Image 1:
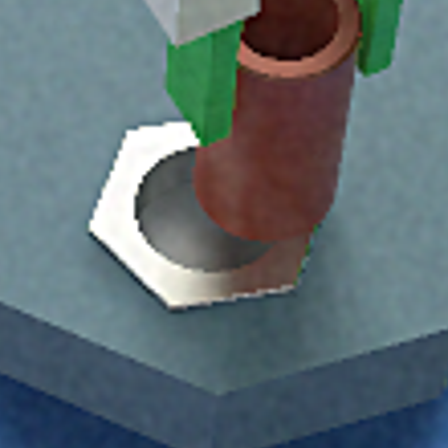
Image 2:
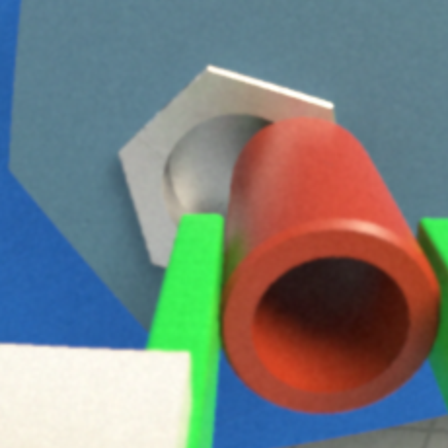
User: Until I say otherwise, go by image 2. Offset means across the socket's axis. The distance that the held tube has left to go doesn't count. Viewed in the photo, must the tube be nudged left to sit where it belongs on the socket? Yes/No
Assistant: Yes
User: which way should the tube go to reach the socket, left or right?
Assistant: left
